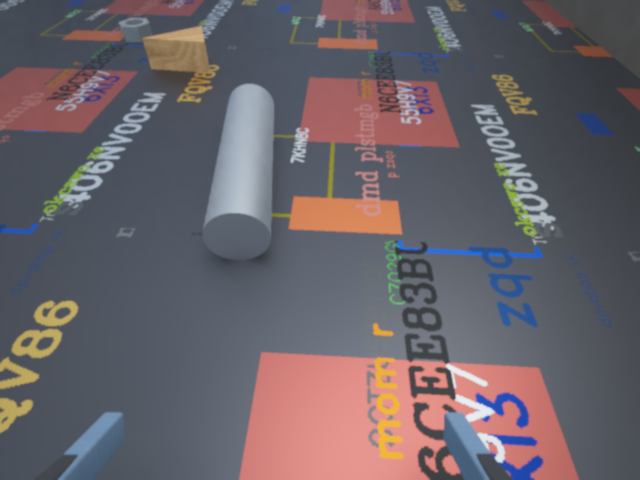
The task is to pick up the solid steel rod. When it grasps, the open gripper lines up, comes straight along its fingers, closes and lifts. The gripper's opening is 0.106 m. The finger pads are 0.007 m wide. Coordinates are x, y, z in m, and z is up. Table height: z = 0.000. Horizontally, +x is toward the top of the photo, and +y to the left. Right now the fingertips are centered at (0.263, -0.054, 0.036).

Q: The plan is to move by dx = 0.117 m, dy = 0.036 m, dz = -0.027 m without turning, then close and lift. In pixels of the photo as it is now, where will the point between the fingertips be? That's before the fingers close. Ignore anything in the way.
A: (239, 234)

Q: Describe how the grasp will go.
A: It swings in the fingers, since they grip too far from its center of mass.

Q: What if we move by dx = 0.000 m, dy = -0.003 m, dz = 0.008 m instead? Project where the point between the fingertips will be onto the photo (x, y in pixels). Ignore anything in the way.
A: (292, 417)

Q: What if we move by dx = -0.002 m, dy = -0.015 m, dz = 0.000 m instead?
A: (328, 433)

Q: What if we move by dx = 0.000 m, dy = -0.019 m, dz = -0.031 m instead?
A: (337, 455)

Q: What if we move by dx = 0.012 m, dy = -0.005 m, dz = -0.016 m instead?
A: (302, 407)

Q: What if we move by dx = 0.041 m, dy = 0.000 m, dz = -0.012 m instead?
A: (292, 334)
